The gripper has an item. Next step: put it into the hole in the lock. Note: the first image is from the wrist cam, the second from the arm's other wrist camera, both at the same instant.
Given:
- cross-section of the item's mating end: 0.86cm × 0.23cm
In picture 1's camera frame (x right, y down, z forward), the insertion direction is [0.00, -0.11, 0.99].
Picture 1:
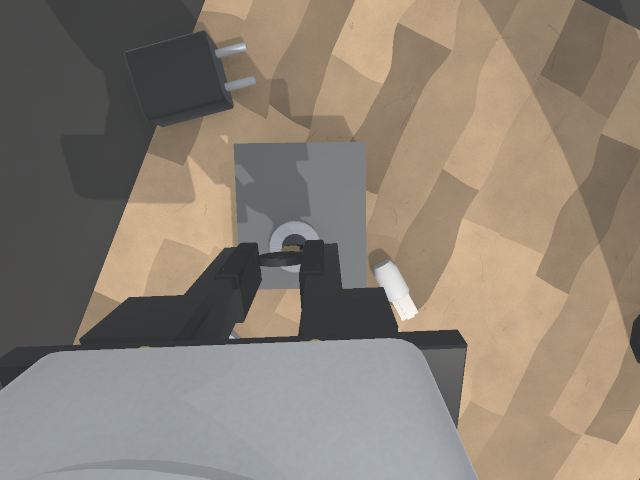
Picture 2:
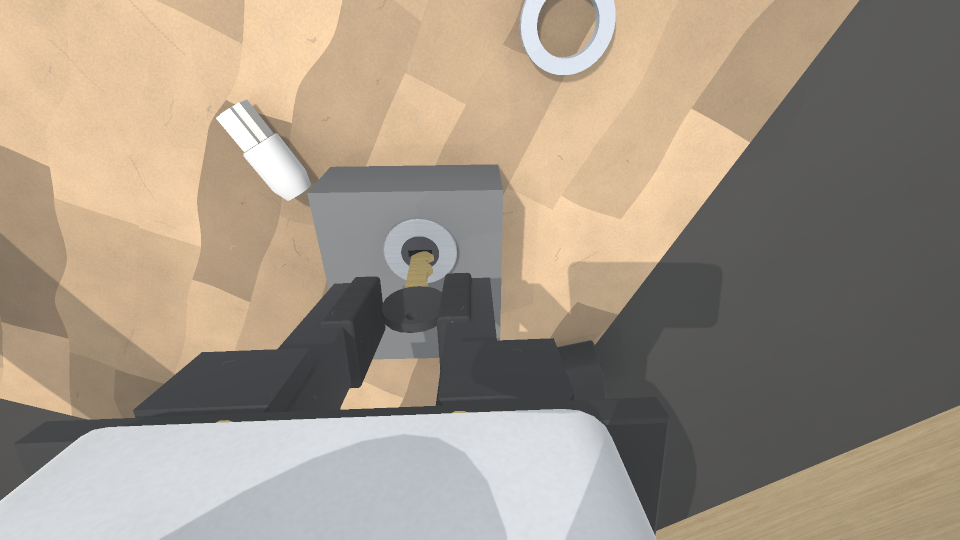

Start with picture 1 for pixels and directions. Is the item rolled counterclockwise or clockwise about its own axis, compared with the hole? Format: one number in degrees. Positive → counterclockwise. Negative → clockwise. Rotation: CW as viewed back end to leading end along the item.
+1
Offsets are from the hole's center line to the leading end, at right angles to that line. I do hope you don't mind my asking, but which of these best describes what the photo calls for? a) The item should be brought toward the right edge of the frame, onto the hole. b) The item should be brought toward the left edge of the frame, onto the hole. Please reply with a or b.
a
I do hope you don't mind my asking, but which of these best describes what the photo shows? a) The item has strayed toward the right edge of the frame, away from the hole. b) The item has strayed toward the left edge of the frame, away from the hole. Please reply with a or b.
b
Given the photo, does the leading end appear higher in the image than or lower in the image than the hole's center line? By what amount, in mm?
Lower, 0.1 mm
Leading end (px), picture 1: [292, 247]
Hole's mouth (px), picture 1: [295, 247]
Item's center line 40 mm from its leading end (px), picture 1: [280, 260]
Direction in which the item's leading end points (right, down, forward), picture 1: [0.00, -0.10, 0.99]
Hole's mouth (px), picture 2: [420, 253]
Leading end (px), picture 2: [423, 254]
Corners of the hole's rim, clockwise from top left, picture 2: [408, 250], [431, 249], [432, 256], [408, 256]
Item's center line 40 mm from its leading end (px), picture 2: [413, 318]
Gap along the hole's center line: 1.1 mm
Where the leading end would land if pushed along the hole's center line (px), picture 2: [424, 253]
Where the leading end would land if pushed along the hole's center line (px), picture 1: [292, 247]
